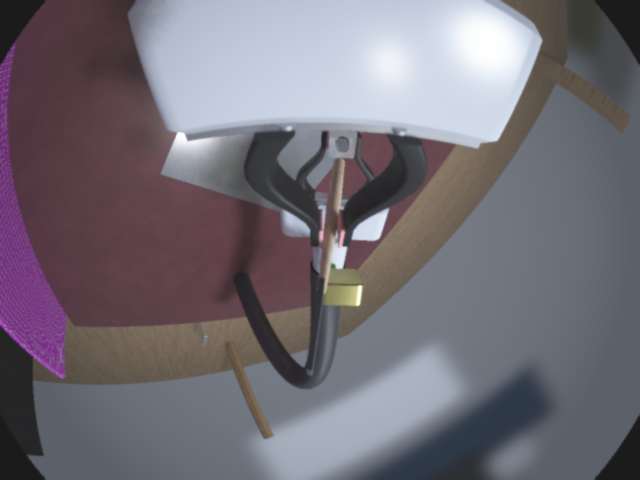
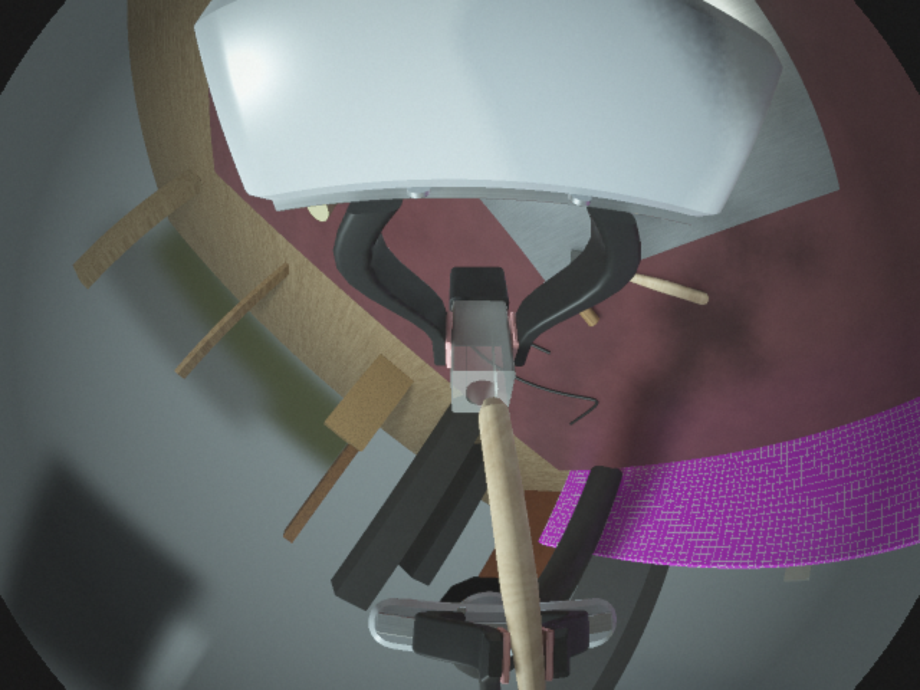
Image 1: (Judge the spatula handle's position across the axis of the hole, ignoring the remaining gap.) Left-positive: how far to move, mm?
-3.5 mm
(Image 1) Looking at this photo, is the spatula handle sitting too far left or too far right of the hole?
It's sitting too far left.
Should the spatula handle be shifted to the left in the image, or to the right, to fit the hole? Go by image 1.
It should be shifted to the right.
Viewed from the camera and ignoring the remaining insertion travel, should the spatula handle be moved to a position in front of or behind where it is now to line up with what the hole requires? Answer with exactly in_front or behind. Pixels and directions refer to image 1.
in_front
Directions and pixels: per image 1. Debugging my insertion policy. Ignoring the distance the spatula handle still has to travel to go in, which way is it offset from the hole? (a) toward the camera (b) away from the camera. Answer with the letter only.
b
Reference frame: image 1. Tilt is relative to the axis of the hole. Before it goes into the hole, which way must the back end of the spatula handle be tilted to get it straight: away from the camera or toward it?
The back end must be tilted 4.5° away from the camera.
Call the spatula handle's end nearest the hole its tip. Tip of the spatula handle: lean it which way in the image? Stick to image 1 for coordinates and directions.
Left
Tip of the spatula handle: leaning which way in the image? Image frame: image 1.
Right
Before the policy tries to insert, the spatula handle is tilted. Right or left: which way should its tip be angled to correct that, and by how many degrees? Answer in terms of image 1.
Left, 5.0 degrees
